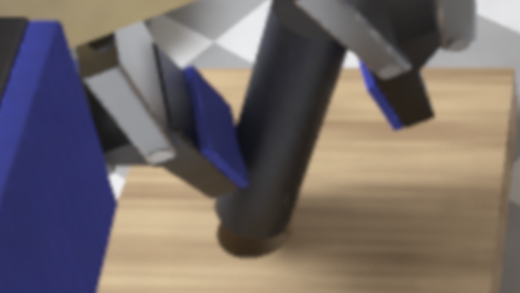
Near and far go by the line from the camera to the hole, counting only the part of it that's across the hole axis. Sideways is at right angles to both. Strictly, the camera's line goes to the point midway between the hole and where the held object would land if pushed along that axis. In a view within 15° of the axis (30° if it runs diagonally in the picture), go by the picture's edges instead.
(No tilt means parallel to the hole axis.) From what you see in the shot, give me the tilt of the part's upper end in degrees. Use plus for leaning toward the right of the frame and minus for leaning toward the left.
24.7°
